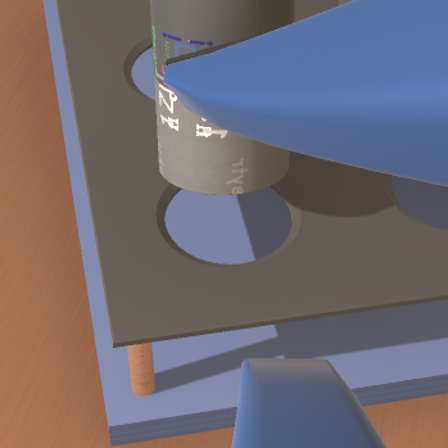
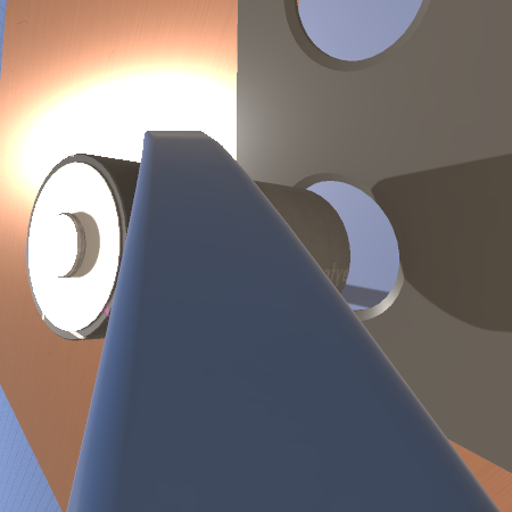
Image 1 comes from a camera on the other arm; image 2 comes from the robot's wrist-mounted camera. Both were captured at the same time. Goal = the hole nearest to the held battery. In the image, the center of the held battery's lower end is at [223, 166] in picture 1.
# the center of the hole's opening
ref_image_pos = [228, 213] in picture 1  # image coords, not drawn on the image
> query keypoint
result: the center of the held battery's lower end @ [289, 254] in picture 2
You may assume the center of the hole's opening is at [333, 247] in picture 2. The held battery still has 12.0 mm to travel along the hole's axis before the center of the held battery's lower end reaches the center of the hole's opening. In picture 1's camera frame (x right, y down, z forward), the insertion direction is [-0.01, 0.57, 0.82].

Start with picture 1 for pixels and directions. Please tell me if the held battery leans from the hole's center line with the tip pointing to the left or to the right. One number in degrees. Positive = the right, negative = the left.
2

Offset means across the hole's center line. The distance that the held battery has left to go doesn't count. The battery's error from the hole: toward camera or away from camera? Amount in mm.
Away from camera, 0.9 mm.

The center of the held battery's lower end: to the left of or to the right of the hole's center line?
Left

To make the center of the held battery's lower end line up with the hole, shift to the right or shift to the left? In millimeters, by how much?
Right, 1.3 mm

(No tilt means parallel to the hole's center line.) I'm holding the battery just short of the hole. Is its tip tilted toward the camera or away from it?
Toward the camera.

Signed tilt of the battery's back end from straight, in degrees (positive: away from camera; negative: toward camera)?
+16°
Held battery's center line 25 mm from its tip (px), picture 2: [196, 250]
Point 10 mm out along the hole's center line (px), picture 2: [300, 259]
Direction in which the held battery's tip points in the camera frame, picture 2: [0.79, 0.08, 0.61]
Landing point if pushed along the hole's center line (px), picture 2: [329, 240]
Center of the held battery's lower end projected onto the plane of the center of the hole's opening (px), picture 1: [222, 210]

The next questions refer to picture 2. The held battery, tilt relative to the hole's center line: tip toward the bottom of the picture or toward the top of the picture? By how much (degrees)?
Down, 13°

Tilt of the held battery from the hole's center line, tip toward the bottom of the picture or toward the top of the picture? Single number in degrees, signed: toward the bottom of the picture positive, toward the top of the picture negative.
13
